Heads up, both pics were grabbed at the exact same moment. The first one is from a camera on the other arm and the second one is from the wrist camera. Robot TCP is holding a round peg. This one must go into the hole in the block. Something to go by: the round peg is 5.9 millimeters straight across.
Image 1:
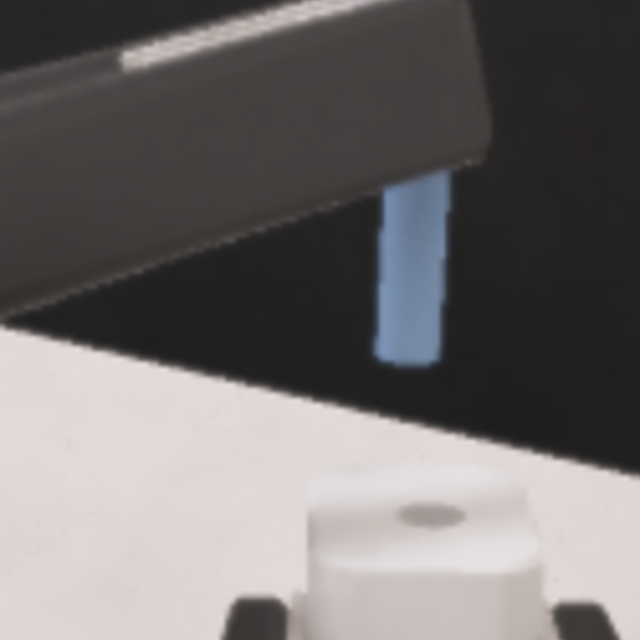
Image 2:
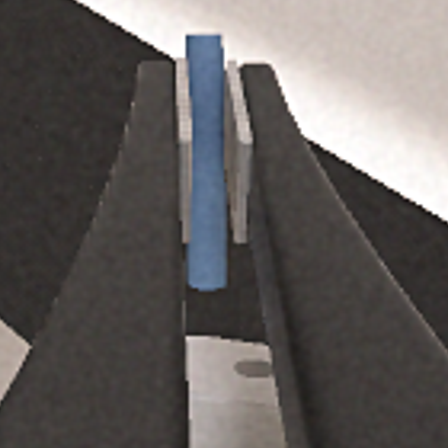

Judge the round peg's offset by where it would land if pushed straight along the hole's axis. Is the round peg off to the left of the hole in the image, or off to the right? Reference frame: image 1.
It's off to the left.
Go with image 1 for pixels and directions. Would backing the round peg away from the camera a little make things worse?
Yes
